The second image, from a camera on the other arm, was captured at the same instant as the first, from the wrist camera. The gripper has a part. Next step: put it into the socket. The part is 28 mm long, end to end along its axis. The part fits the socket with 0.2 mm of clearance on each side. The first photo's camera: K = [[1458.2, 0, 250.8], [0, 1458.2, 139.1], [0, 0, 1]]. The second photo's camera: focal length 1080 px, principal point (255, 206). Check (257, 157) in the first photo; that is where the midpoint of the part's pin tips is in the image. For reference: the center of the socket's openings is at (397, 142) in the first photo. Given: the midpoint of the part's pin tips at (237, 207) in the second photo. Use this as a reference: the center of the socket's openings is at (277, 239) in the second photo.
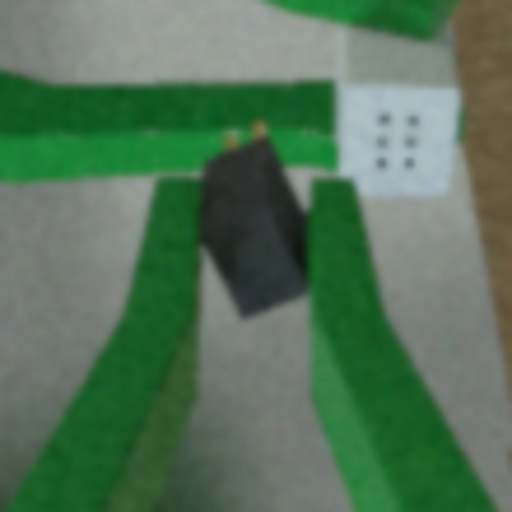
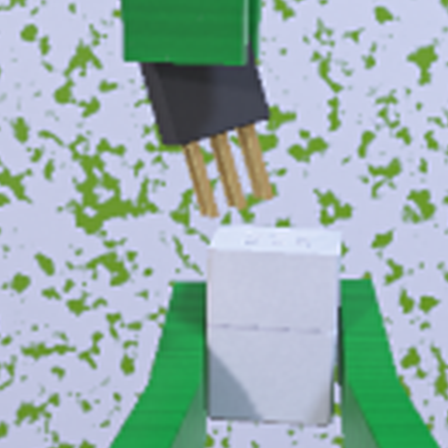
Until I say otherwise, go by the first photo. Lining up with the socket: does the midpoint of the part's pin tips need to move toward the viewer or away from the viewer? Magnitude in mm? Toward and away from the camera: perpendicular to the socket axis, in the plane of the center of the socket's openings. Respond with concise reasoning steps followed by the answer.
The first photo: tip at (257, 157), socket at (397, 142)
The second photo: tip at (237, 207), socket at (277, 239)
Let g be the gap along the axis, d the offset away from the first photo's camera, and s the offset to the right in the first photo
s ≈ -17.1 mm
In the first photo it looks 0.6 mm out along the axis: 0.64 g + 0.77 d + 0.06 s = 0.6
In the second photo it looks 3.6 mm out along the axis: 0.97 g + 0.24 s = 3.6
Solving: g = 7.9 mm, d = -4.5 mm
So: 4.5 mm away
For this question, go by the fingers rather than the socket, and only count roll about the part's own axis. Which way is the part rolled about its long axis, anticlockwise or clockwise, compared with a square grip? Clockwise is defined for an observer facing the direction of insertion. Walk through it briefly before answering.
Across its tip, its midline runs from (239, 164) to (274, 150)
Square in the fingers, that would run from (238, 157) to (276, 157)
So it's rolled about 25° anticlockwise
So: Anticlockwise
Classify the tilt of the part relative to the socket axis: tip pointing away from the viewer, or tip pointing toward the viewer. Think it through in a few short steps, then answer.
If it were straight, the part would be seen about 40° from end-on
It's seen about 23° from end-on
Its back end leans 40 - 23 = 17° toward the viewer, so its tip points away from the viewer
So: Away
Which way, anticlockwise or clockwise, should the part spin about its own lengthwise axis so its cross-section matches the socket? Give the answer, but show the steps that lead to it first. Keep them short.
Across its tip, its midline runs from (239, 164) to (274, 150)
Matched to the socket, that would run from (238, 157) to (276, 157)
So it's rolled about 25° anticlockwise
So: Clockwise
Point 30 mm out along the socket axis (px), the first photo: (410, 318)
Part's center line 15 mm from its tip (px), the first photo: (255, 210)
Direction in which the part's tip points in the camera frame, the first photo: [0.01, -0.38, 0.93]
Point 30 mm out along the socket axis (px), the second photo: (284, 15)
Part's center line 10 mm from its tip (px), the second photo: (214, 126)
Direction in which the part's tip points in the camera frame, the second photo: [0.27, 0.95, 0.16]
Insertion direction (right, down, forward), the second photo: [-0.03, 0.98, 0.21]
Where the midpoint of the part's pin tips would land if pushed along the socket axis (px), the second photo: (235, 271)
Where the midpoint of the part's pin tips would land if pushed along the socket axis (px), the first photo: (259, 116)
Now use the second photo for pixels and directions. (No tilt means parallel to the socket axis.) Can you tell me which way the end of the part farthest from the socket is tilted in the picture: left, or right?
Left
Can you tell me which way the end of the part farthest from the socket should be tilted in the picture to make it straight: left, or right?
Right
